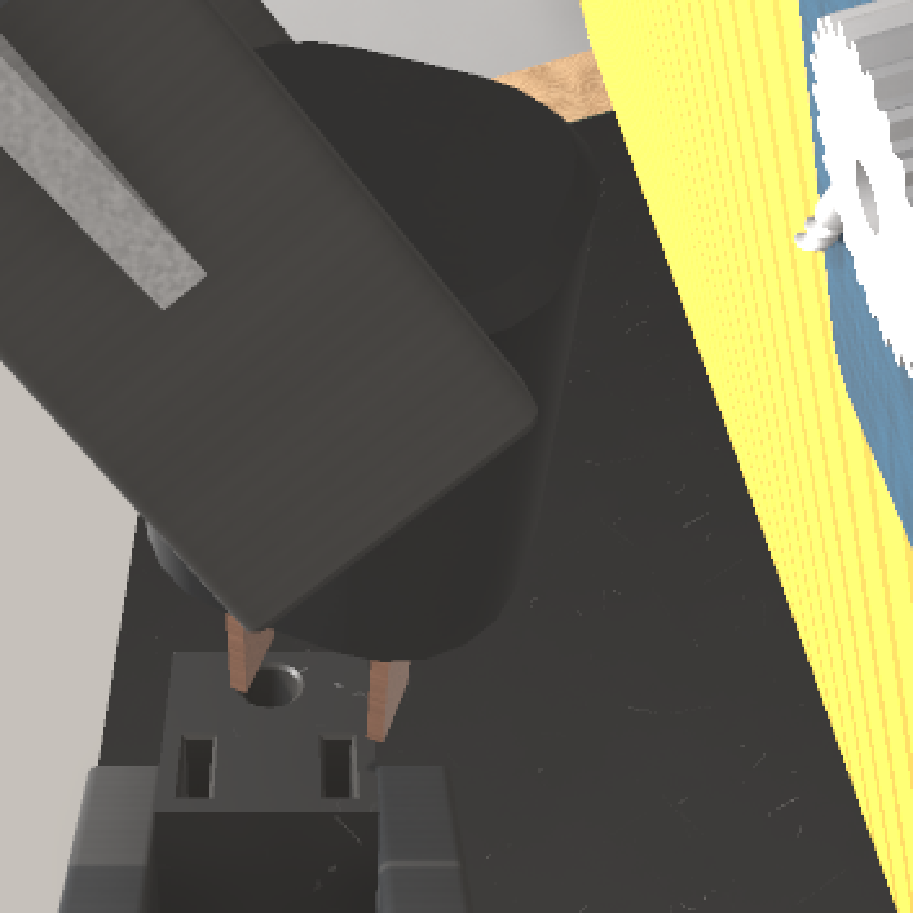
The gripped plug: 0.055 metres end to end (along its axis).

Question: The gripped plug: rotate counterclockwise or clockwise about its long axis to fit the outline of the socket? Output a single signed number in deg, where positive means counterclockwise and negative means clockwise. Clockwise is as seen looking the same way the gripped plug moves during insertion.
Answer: 23
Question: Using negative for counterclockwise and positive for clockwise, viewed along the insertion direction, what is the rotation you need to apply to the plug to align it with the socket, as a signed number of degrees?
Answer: -23°
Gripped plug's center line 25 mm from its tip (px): [345, 463]
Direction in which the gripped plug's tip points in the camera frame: [0.00, 0.71, 0.70]
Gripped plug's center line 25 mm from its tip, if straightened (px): [344, 396]
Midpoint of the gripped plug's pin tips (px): [340, 640]
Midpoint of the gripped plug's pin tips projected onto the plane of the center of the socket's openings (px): [338, 723]
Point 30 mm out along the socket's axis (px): [266, 445]
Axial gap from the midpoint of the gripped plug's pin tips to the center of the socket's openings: 9.5 mm
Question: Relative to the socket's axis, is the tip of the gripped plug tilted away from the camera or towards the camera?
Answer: Away
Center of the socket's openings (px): [268, 725]
